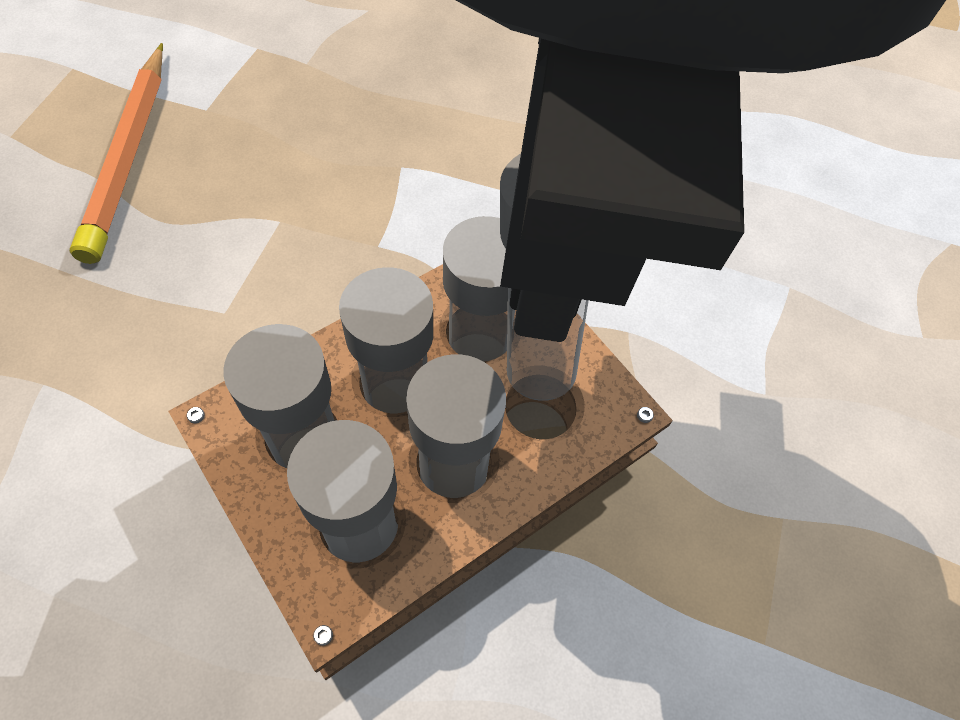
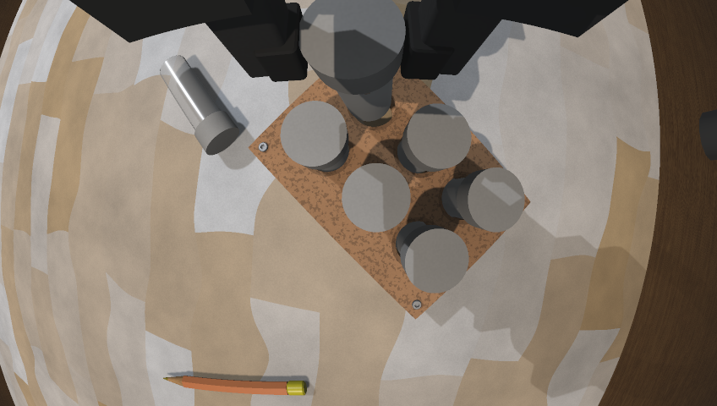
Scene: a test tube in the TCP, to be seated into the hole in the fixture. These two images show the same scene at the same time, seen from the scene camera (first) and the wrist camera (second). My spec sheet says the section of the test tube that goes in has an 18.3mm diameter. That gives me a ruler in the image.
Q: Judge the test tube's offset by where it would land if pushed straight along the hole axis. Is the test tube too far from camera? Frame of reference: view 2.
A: No
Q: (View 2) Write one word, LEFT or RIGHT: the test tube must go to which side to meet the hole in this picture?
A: RIGHT
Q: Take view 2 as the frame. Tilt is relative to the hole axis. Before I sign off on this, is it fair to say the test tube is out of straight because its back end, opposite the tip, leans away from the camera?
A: No
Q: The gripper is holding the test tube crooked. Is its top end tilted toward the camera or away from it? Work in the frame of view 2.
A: toward
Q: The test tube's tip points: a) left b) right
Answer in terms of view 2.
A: b
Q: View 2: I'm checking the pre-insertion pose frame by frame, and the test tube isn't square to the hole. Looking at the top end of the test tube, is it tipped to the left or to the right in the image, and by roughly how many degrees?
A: To the left, about 4°
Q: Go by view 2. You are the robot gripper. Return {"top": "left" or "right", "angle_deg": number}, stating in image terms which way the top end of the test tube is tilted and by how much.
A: {"top": "left", "angle_deg": 4}
